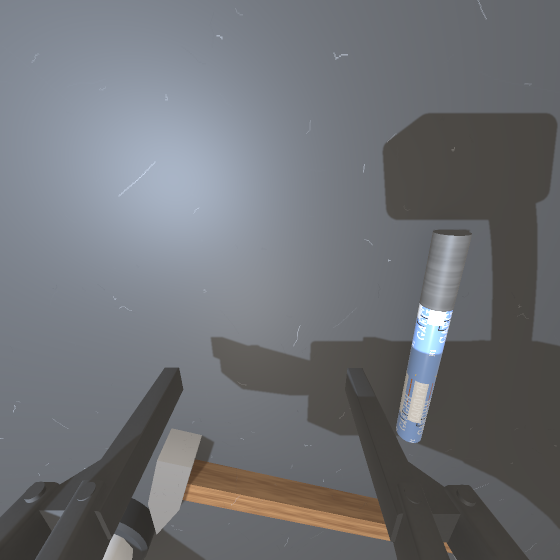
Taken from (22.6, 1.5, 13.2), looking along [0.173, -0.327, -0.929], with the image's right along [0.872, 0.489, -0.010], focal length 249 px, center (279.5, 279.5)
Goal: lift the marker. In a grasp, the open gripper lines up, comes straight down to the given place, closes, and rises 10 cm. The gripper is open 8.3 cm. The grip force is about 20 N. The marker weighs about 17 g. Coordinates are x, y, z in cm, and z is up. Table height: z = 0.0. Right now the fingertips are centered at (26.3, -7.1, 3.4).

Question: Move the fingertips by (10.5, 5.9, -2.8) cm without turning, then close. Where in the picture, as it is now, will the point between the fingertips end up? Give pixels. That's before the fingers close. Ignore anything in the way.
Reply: (466, 346)

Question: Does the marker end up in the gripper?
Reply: Yes

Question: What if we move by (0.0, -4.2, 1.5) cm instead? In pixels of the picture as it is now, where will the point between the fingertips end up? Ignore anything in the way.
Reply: (222, 458)

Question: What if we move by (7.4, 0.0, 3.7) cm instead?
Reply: (414, 514)

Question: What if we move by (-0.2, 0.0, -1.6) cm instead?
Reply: (261, 356)
